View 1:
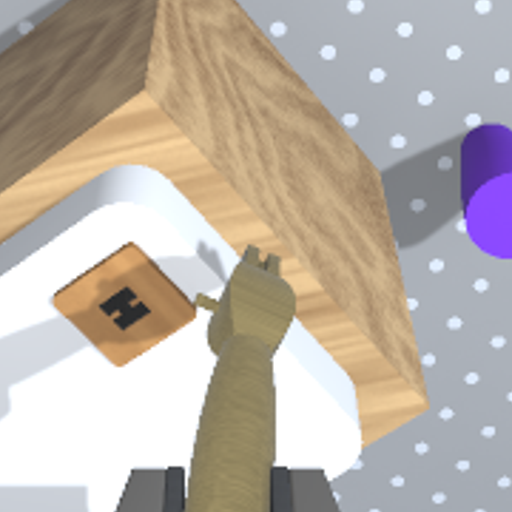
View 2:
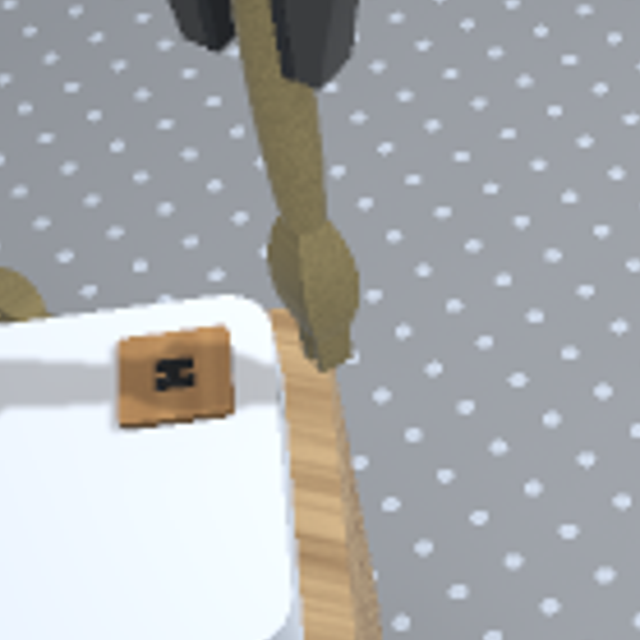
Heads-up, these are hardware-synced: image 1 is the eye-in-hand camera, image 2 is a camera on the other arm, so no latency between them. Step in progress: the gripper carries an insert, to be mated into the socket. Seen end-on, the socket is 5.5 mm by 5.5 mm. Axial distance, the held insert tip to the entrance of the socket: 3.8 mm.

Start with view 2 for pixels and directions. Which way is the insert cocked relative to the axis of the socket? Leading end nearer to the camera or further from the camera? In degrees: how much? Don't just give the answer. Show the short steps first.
Leading end at (328, 356)
50 mm back along its center line: (273, 48)
If it were straight, that would be at (275, 79)
The difference has a component of 33.3 px further from the camera
At about 5.53 px/mm, that's 33.3 / 5.53 = 6.0 mm
Its back end leans asin(6.0 / 50) = 7° that way, so its leading end points nearer to the camera
Final answer: nearer, 7°
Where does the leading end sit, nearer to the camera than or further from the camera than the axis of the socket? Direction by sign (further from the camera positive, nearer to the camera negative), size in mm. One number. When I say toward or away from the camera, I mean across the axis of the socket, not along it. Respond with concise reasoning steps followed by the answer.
View 2: leading end at (328, 356), socket at (174, 373)
View 1: leading end at (257, 264), socket at (124, 308)
Let g be the gap along the axis, d the offset away from view 2's camera, and s the offset to the right in view 2
s ≈ 21.7 mm
In view 2 it looks -3.5 mm out along the axis: 0.67 g + 0.74 d - 0.04 s = -3.5
In view 1 it looks -8.8 mm out along the axis: 0.58 g - 0.48 d - 0.66 s = -8.8
Solving: g = 3.8 mm, d = -7.0 mm
Final answer: -7.0
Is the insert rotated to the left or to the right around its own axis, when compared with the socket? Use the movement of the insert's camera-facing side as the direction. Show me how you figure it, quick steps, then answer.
Across its leading end, its midline runs from (312, 364) to (344, 348)
Matched to the socket, that would run from (310, 359) to (346, 354)
So it's rolled about 29° to the right
Final answer: right
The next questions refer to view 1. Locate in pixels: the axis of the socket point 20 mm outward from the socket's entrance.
(112, 394)
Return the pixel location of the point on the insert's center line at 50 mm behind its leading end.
(230, 482)
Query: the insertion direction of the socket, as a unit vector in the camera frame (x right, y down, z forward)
[0.01, -0.40, 0.91]
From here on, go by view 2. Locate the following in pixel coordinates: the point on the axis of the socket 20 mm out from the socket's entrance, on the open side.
(145, 276)
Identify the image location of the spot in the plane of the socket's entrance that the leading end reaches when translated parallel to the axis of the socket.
(331, 374)
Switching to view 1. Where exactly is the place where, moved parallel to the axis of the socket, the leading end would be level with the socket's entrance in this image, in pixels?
(257, 249)
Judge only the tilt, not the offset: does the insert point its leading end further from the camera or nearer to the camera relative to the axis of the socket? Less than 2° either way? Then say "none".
further
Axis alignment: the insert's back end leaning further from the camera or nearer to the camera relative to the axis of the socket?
nearer
